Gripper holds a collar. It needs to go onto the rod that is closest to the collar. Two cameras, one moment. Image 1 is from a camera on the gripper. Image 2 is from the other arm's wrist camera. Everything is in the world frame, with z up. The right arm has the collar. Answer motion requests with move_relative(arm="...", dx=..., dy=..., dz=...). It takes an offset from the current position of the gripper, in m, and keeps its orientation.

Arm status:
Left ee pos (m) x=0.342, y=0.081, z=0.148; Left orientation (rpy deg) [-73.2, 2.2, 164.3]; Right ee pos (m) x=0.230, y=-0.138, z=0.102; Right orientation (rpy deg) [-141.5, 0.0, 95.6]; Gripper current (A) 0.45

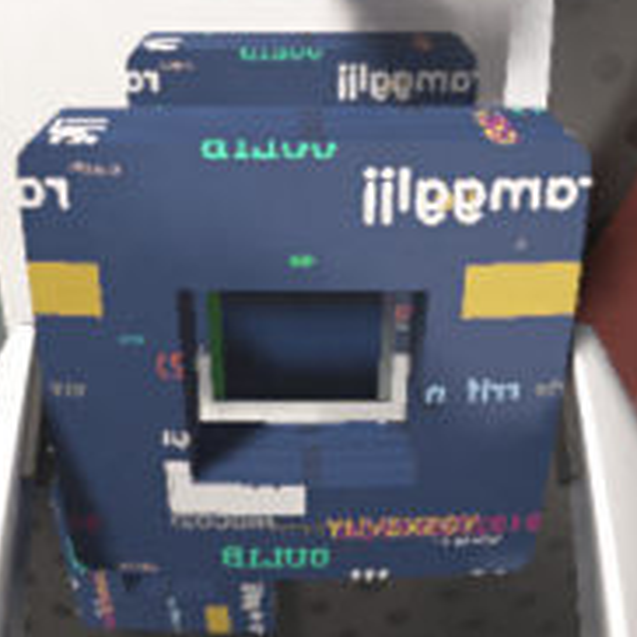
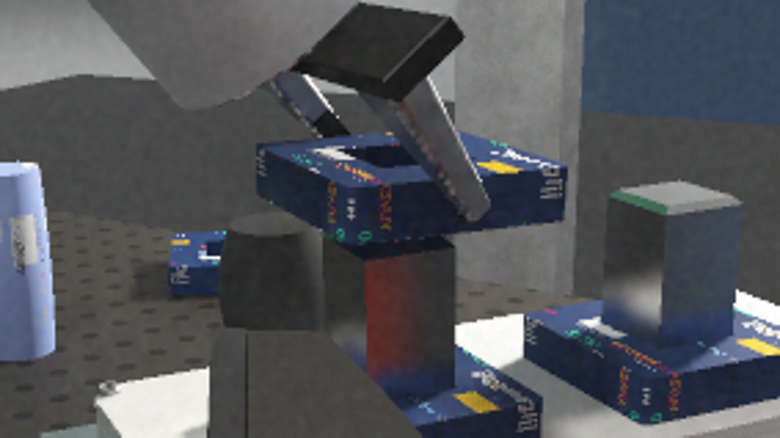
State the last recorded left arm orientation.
[-73.2, 2.2, 164.3]

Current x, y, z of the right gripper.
x=0.230, y=-0.138, z=0.102
